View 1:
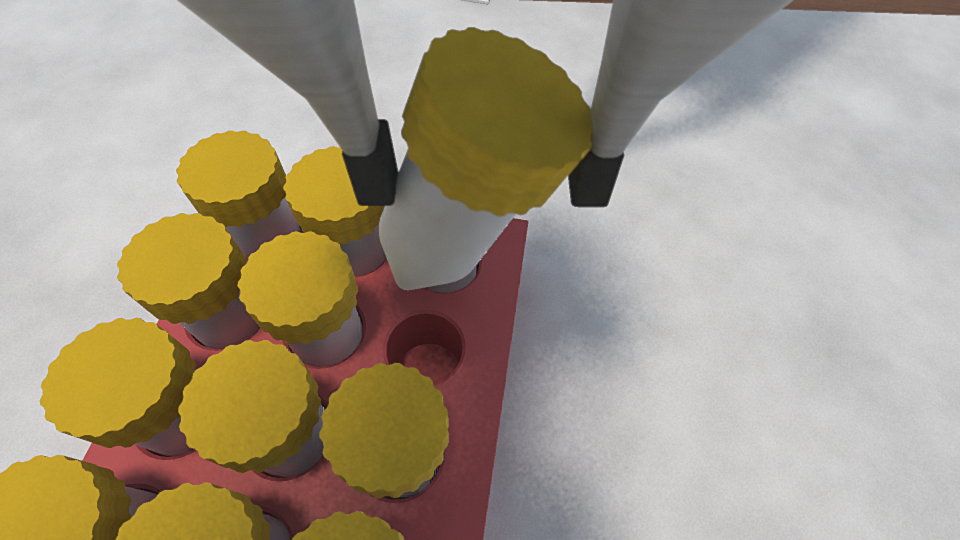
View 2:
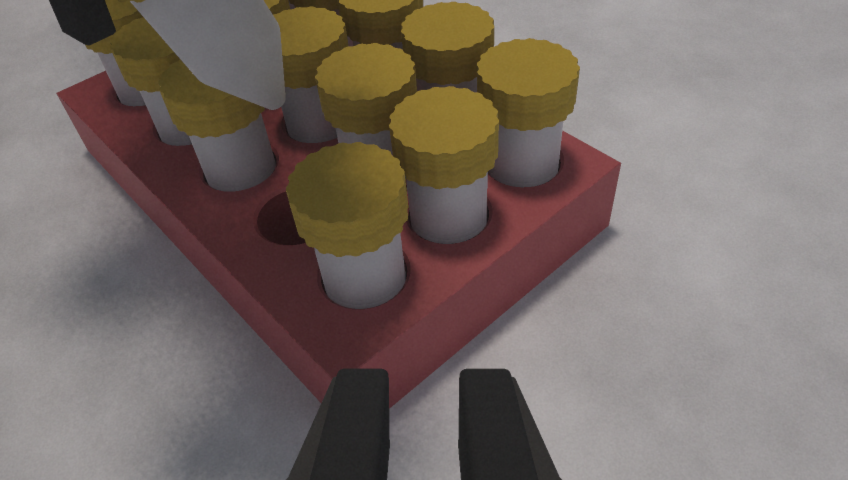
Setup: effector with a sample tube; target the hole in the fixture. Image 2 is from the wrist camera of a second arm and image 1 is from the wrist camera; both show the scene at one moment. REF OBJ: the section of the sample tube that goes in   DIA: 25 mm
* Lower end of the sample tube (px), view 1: [406, 279]
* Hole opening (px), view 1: [424, 346]
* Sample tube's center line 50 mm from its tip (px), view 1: [474, 161]
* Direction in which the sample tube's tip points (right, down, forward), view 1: [-0.38, 0.47, 0.80]
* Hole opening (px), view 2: [296, 213]
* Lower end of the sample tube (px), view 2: [275, 100]
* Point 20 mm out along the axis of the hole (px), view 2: [283, 167]
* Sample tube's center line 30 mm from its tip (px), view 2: [219, 26]
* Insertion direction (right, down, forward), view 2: [0.06, 0.67, 0.74]
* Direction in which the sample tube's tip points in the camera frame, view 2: [0.27, 0.43, 0.86]
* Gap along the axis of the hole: 44.1 mm
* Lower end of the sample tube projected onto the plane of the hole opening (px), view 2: [305, 210]
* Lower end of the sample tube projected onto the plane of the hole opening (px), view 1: [417, 342]
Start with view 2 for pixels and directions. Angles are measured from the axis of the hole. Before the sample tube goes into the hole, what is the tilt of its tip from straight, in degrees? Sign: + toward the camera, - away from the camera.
-11°
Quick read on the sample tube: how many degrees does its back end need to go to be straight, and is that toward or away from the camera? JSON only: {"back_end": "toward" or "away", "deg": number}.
{"back_end": "away", "deg": 11}
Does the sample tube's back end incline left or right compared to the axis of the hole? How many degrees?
Left, 16°
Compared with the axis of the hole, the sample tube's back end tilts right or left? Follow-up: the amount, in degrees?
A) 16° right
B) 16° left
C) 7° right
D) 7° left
B
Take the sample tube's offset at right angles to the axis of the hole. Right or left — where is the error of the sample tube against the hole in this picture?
Right
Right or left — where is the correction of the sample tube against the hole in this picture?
Left
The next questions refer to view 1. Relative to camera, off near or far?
Far
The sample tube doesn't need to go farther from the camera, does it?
No, it doesn't.
